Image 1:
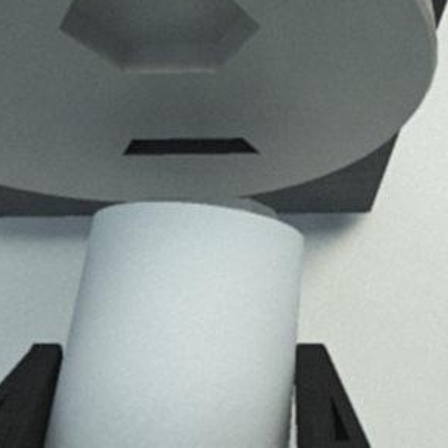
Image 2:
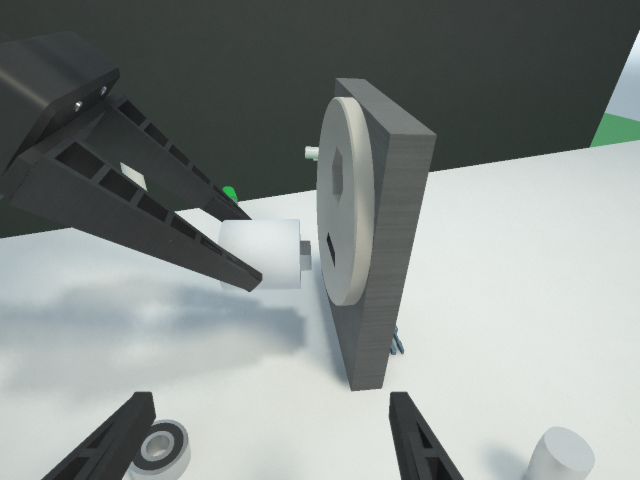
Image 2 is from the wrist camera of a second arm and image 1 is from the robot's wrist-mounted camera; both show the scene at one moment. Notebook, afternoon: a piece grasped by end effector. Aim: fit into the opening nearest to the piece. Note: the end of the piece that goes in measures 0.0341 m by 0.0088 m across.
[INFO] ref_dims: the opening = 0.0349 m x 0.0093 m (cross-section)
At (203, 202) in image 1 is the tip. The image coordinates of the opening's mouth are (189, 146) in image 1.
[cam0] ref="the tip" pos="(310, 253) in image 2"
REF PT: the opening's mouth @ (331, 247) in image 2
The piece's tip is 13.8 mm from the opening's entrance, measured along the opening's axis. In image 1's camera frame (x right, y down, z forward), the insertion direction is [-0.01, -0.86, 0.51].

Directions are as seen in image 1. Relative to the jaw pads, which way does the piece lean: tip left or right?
Right

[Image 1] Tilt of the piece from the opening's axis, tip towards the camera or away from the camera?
Towards

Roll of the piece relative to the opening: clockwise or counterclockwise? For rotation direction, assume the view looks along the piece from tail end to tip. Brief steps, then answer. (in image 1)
Across its tip, its midline runs from (140, 201) to (268, 204)
Matched to the opening, that would run from (137, 197) to (269, 208)
So it's rolled about 12° counterclockwise
Answer: Counterclockwise

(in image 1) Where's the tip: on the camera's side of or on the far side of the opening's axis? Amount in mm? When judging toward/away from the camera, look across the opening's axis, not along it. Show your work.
Image 1: tip at (203, 202), opening at (189, 146)
Image 2: tip at (310, 253), opening at (331, 247)
Let g be the gap along the axis, d the offset away from image 1's camera, and s the offset to the right in image 1
s ≈ 3.9 mm
In image 1 it looks 13.0 mm out along the axis: 0.91 g + 0.42 d - 0.01 s = 13.0
In image 2 it looks 3.3 mm across the axis (down is positive): 0.77 d + 0.64 s = 3.3
Solving: g = 13.8 mm, d = 1.0 mm
Answer: 1.0 mm to the far side

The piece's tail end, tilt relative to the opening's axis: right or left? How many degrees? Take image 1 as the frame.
5 degrees left

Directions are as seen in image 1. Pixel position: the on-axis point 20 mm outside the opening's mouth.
(185, 226)

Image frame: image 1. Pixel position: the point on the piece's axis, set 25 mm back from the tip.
(187, 313)

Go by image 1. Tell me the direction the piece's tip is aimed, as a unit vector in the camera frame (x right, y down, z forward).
[0.09, -0.88, 0.46]

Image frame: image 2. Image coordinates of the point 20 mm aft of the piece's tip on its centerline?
(280, 254)

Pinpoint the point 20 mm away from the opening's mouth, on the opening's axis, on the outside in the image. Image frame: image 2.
(301, 248)

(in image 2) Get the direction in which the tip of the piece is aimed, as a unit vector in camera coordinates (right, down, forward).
[1.00, -0.02, 0.05]

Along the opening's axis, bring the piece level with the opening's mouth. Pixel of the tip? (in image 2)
(331, 252)

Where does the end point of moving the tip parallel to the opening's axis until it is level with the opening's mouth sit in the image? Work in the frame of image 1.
(205, 149)

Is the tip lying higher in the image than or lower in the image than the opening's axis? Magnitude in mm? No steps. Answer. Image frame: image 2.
3.4 mm lower

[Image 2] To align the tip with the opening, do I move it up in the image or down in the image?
Up
